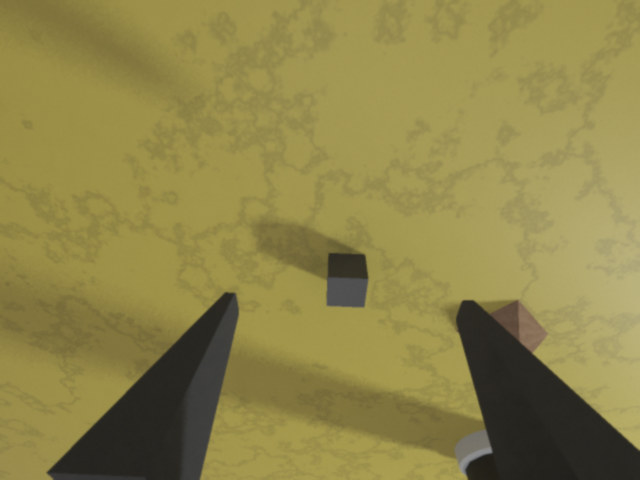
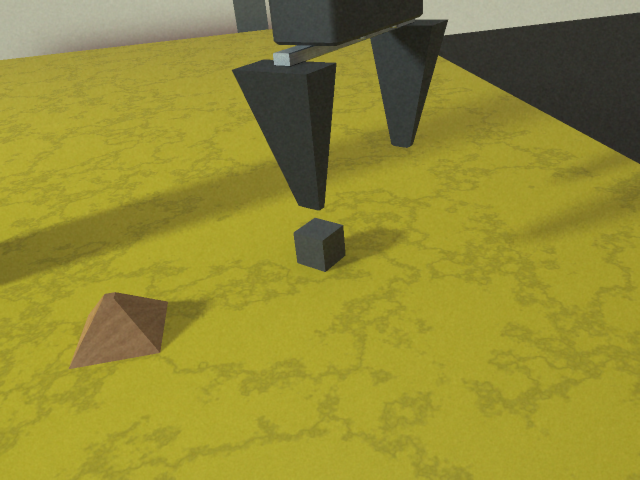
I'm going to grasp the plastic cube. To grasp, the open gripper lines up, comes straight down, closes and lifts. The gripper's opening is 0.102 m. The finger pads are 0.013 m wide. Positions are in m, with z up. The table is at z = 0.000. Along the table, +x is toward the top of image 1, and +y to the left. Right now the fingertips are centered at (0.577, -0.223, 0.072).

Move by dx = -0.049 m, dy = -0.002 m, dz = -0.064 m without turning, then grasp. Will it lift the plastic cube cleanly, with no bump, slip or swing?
Yes.

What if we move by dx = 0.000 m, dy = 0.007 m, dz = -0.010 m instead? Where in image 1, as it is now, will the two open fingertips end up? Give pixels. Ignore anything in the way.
(228, 286) and (438, 293)

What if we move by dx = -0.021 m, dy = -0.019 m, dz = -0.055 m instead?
(292, 262) and (454, 267)

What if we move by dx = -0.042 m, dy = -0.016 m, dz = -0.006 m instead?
(278, 349) and (466, 356)

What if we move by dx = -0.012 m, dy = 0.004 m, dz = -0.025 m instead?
(244, 284) and (432, 290)
